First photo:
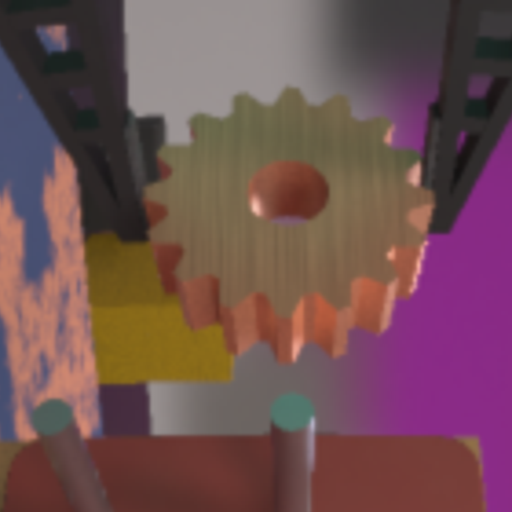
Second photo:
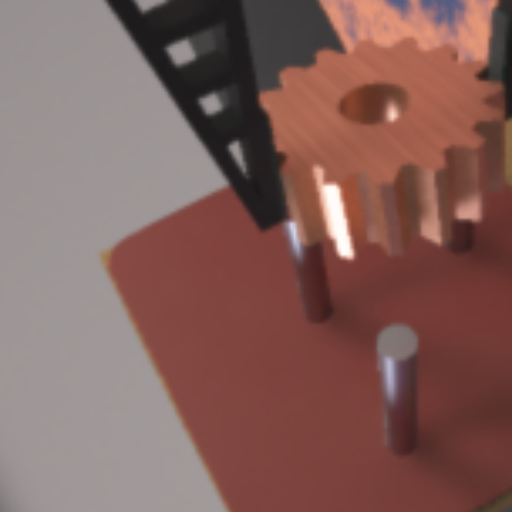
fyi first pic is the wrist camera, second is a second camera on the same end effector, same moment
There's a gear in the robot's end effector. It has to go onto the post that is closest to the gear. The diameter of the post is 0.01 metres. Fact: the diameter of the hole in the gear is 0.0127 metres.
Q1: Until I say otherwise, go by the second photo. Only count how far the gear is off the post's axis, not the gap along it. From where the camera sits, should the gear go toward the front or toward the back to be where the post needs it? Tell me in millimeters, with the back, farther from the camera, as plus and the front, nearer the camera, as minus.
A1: -3.0 mm
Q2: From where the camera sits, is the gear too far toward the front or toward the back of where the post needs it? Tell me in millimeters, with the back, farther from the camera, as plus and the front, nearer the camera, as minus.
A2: +3.0 mm
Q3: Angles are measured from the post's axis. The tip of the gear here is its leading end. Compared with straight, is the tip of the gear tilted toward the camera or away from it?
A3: The tip is tilted 9° toward the camera.
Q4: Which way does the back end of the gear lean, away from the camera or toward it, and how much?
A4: Away from the camera, 9 degrees.
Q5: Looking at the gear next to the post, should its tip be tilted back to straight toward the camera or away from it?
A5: Its tip should be tilted back away from the camera.
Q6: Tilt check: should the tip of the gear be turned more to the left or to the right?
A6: left
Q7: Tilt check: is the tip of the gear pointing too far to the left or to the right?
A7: right
